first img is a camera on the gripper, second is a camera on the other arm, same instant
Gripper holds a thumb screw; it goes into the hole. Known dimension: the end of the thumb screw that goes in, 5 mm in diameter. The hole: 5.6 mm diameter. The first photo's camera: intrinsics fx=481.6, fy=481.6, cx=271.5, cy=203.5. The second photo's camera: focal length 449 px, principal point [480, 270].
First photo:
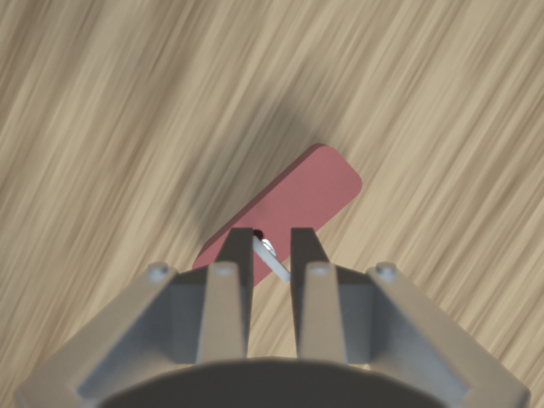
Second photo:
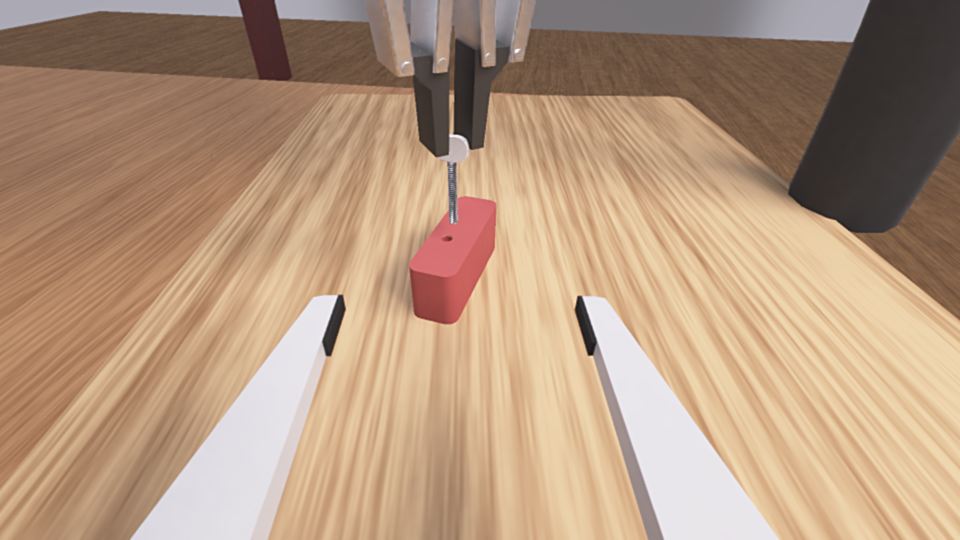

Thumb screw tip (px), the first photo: [264, 245]
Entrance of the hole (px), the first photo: [256, 235]
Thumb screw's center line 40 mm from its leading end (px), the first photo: [270, 259]
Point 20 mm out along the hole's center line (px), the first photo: [255, 247]
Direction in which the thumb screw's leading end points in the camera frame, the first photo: [-0.06, -0.03, 1.00]
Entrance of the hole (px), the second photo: [446, 238]
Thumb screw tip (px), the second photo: [453, 222]
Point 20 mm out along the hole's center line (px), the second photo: [445, 205]
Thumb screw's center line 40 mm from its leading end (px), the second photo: [451, 146]
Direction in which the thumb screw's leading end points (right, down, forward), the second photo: [0.00, 0.87, 0.49]
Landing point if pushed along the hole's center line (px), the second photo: [453, 237]
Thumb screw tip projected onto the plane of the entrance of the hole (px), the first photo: [264, 239]

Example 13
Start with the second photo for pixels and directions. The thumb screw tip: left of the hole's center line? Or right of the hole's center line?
Right

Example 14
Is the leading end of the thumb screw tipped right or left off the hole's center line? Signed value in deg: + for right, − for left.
0

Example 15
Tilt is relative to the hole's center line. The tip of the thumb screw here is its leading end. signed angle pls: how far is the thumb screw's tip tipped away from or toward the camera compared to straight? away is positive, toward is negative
-9°
